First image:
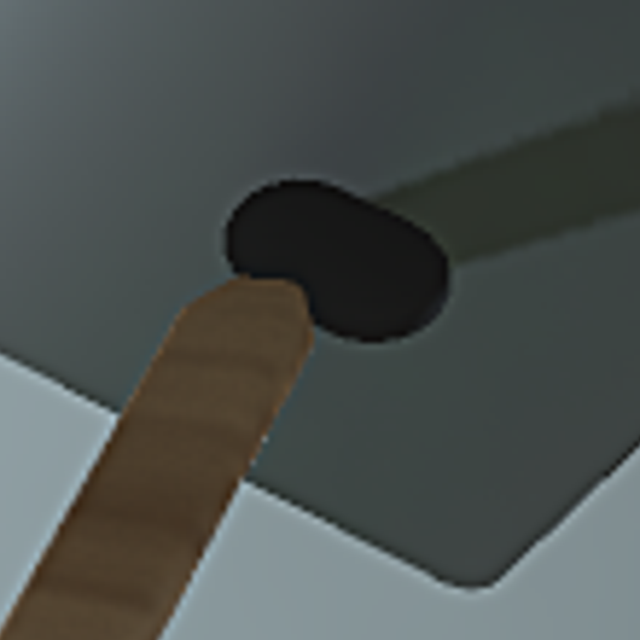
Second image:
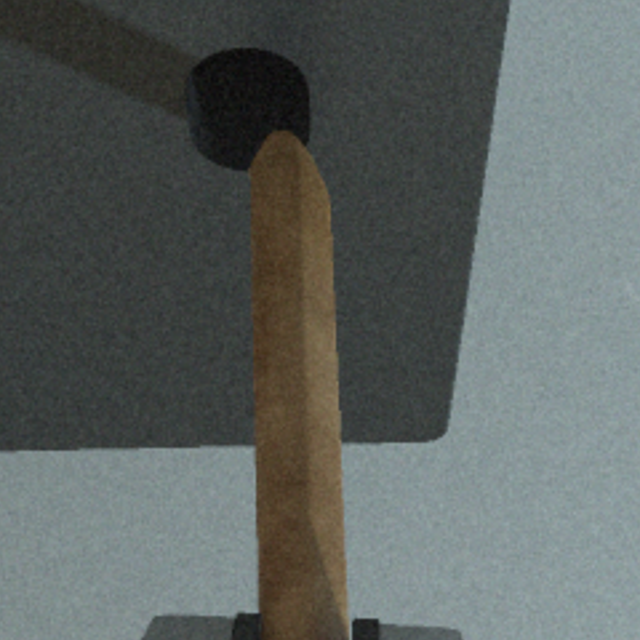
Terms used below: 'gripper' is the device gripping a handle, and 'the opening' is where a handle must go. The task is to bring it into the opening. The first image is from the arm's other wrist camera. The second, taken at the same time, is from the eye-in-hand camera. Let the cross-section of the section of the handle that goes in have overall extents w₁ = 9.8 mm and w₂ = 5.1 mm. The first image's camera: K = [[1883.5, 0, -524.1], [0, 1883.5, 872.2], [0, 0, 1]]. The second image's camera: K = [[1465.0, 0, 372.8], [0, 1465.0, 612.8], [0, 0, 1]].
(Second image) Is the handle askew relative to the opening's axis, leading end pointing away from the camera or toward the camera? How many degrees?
0 deg

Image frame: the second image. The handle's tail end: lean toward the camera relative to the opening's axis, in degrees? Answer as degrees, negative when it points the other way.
0

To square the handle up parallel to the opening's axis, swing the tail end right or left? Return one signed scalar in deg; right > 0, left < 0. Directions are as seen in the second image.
0

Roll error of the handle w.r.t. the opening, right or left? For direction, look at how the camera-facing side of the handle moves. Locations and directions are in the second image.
left

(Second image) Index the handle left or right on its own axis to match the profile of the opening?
right

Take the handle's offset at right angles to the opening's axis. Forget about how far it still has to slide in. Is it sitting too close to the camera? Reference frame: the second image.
No

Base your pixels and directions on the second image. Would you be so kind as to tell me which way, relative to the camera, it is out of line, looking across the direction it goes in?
Away from the camera
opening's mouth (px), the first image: [334, 263]
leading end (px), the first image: [262, 296]
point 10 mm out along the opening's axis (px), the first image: [287, 354]
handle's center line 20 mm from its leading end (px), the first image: [161, 482]
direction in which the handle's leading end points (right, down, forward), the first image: [0.51, -0.76, 0.39]
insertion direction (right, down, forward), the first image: [0.51, -0.76, 0.40]
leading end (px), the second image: [289, 151]
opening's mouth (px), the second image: [248, 113]
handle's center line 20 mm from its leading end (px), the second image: [295, 330]
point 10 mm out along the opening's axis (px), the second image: [249, 200]
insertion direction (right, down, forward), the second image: [-0.04, -0.92, 0.40]
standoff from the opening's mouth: 1.9 mm
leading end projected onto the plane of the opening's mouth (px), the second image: [289, 135]
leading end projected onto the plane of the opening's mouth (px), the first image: [271, 279]
